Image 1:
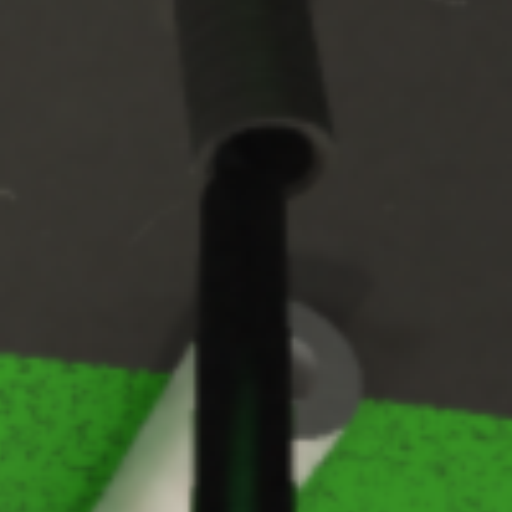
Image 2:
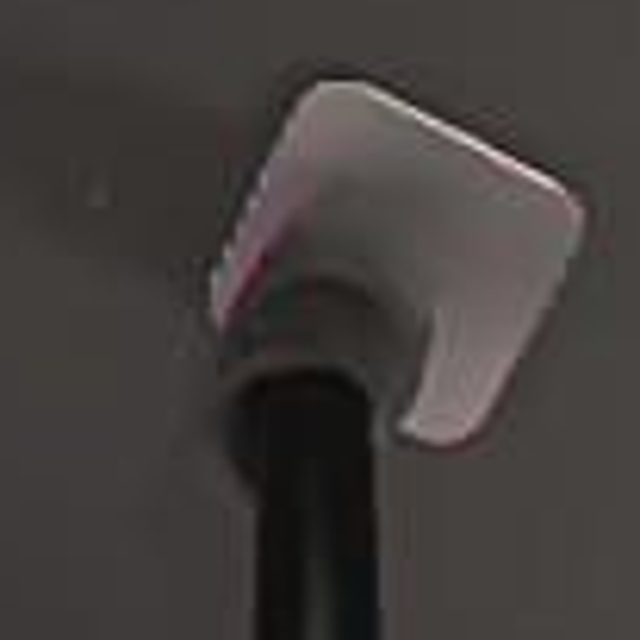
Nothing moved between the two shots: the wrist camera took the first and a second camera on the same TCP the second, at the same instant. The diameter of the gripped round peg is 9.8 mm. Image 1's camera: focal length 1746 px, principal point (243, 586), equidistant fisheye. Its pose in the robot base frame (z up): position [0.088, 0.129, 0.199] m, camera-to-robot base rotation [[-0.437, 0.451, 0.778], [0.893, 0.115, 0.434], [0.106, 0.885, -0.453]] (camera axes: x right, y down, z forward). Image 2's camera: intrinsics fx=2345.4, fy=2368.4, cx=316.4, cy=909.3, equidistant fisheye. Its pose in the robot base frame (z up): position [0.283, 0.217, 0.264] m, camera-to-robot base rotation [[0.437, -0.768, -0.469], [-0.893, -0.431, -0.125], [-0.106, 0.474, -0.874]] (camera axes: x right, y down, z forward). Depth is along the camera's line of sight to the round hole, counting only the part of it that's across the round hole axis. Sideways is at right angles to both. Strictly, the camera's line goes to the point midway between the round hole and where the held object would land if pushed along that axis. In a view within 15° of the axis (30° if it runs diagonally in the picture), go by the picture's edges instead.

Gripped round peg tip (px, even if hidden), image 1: (243, 198)
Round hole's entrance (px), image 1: (265, 165)
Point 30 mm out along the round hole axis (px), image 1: (298, 380)
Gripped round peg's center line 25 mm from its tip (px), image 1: (243, 328)
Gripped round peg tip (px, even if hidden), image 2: (316, 409)
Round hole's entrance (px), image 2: (287, 441)
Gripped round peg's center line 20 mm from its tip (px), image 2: (316, 548)
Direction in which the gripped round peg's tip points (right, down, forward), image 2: [0.00, -0.72, 0.70]
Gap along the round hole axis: 1.7 mm
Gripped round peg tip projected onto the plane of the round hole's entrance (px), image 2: (318, 403)
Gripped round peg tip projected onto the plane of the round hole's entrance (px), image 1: (241, 187)

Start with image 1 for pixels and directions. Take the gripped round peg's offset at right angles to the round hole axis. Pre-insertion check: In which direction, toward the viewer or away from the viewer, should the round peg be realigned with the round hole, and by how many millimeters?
Toward the viewer, 3.2 mm

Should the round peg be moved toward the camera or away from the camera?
toward the camera

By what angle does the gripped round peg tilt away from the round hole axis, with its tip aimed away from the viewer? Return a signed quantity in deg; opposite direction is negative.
18

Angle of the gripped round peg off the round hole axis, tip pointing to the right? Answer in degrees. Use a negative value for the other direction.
4

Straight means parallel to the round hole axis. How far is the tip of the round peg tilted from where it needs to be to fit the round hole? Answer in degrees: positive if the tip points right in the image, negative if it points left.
+4°

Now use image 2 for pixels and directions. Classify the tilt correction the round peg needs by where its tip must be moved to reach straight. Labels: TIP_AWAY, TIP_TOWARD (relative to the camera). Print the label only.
TIP_AWAY

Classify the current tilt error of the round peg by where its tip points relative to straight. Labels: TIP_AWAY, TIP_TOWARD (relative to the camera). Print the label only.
TIP_TOWARD

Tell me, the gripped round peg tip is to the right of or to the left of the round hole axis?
Right

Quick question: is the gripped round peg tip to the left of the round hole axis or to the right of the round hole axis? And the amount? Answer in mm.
Right, 1.4 mm
